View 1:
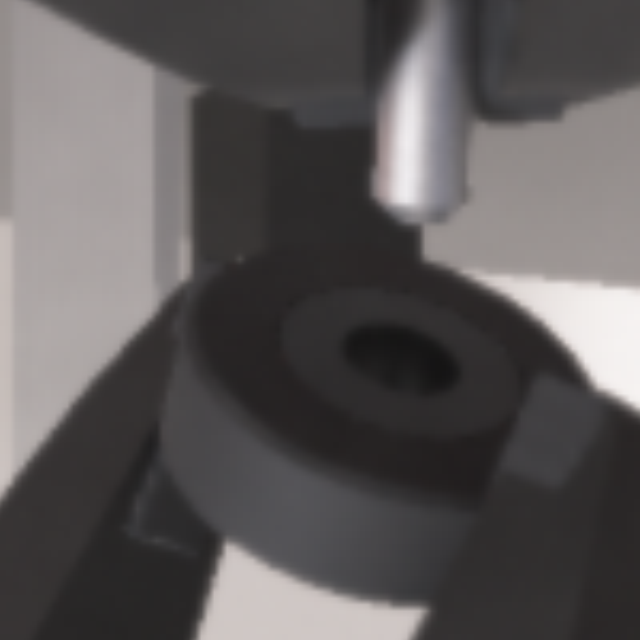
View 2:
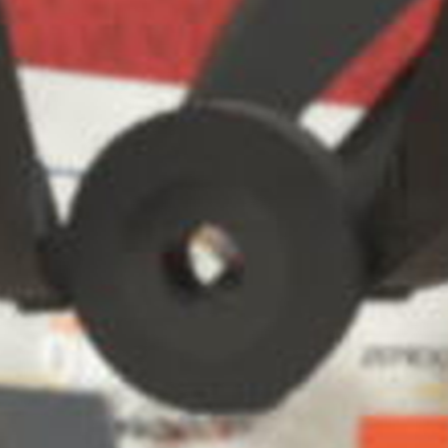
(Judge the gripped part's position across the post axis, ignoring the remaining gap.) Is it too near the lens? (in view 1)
No
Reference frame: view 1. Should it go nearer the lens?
Yes
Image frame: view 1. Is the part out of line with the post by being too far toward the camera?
No
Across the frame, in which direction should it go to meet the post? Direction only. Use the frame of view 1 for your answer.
right
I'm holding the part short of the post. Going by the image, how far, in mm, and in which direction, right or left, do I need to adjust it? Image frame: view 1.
1.0 mm, right
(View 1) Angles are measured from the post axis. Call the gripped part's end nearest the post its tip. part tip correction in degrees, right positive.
-13.4
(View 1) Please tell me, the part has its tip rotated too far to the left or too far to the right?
Too far to the right.
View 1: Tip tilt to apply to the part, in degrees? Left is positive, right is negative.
+13.4°
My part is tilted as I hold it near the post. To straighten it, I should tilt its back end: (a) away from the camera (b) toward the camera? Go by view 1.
b
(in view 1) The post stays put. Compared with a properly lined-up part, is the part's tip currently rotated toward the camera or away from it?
The tip is rotated 16.7° toward the camera.
